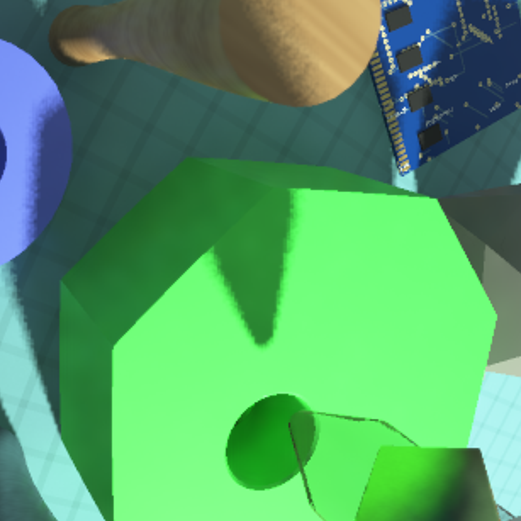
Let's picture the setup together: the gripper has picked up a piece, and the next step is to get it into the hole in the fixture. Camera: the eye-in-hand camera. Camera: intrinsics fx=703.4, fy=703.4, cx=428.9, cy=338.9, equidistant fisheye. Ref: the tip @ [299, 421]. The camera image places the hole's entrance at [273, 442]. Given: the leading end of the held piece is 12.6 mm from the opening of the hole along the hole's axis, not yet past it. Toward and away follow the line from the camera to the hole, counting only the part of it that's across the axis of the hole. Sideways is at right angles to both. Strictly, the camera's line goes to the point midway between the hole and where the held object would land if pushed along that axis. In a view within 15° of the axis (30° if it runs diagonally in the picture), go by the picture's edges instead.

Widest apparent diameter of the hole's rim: 103 px
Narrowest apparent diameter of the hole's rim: 77 px
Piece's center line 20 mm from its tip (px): [351, 466]
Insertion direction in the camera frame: [-0.65, -0.35, 0.67]
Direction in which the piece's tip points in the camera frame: [-0.65, -0.39, 0.65]
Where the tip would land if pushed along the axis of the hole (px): [272, 399]
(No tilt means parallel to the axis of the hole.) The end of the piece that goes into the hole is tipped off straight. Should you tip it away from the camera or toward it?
away
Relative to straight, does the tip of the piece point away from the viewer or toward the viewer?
toward
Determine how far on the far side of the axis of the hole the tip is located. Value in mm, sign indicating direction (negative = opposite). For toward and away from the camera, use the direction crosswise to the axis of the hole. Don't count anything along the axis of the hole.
-9
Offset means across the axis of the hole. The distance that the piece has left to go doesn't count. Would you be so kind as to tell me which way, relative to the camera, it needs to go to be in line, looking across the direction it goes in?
Away from the camera
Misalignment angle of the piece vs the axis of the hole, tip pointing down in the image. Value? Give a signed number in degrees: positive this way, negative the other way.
-1.5
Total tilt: 2.7 degrees
